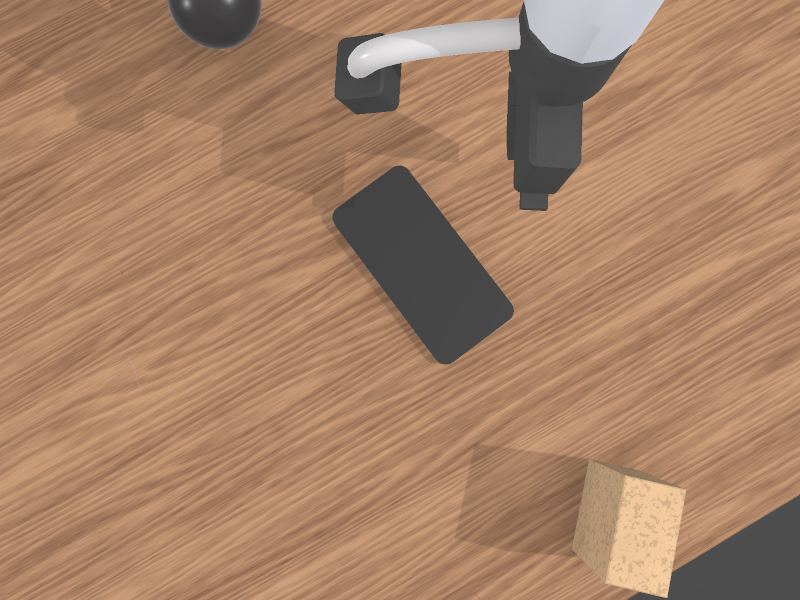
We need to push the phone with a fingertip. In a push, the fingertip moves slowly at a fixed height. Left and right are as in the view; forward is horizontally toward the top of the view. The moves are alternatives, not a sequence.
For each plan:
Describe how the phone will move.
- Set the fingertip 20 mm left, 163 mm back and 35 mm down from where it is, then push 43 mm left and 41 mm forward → It slides, and turns clockwise by about 15° (seen from above).
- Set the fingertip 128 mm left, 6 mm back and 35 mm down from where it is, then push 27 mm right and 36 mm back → It slides along with almost no turn.
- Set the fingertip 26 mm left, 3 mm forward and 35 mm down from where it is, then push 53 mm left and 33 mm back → It slides, and turns counterclockwise by about 15° (seen from above).
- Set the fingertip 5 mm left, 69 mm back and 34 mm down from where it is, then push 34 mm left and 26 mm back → It slides, and turns clockwise by about 20° (seen from above).
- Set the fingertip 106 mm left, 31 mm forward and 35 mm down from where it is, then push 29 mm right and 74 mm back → It slides along with almost no turn.
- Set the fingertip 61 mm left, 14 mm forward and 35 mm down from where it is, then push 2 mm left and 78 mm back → It slides, and turns counterclockwise by about 15° (seen from above).
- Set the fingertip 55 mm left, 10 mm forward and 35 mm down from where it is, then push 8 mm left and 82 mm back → It slides, and turns counterclockwise by about 15° (seen from above).
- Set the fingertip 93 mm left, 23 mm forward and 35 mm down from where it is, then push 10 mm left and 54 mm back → It slides, and turns counterclockwise by about 10° (seen from above).
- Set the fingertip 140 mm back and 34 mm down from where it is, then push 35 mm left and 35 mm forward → It slides along with almost no turn.
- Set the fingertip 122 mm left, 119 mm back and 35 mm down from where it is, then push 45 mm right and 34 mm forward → It slides along with almost no turn.
